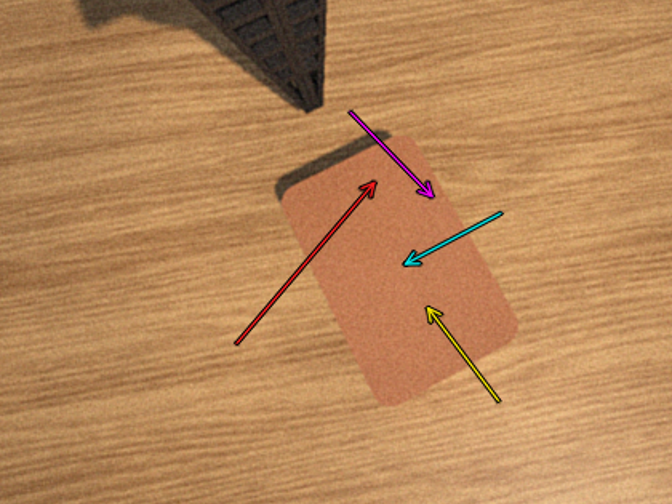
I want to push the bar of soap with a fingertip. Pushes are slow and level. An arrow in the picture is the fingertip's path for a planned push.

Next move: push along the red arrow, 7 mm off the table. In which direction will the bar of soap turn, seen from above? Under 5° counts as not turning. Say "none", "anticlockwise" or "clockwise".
clockwise
